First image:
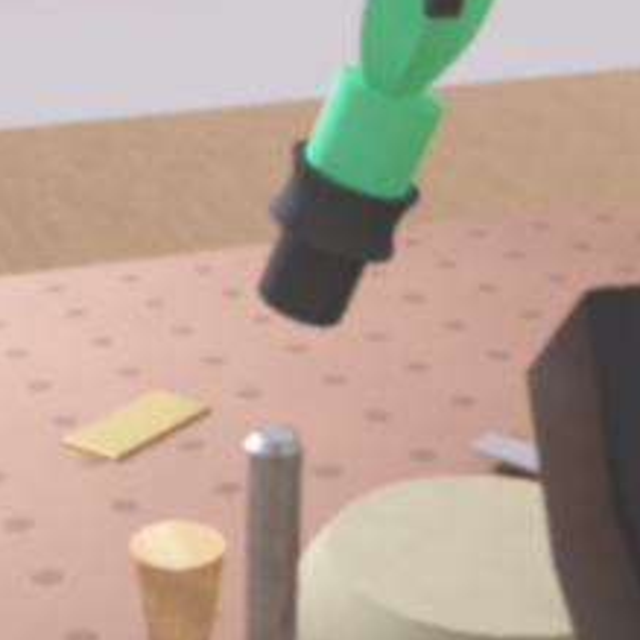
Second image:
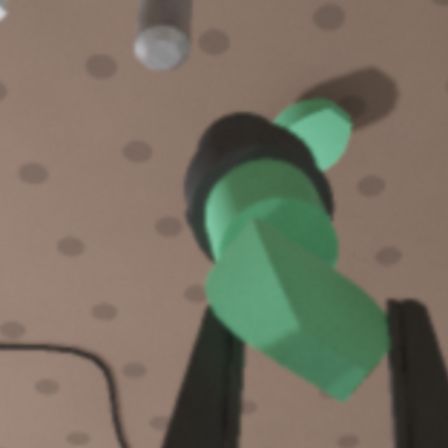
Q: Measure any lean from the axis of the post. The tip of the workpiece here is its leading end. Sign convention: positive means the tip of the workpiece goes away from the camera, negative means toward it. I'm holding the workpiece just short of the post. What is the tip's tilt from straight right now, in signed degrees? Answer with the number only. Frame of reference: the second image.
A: 20
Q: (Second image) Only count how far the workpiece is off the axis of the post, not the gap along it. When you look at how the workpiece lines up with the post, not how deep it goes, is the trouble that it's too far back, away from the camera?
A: No
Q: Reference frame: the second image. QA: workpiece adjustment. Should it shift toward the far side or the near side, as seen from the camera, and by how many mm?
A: Far side, 1.7 mm
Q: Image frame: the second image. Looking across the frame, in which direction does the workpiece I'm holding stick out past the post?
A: To the right.
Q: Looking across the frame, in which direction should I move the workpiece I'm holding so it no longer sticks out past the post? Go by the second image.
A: To the left.
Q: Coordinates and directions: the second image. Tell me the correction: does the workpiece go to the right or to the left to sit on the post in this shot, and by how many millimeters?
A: To the left, 14.4 millimeters
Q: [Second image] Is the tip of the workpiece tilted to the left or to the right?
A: The tip is tilted to the left.
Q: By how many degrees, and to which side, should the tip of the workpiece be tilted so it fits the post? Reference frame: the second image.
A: 6° to the right
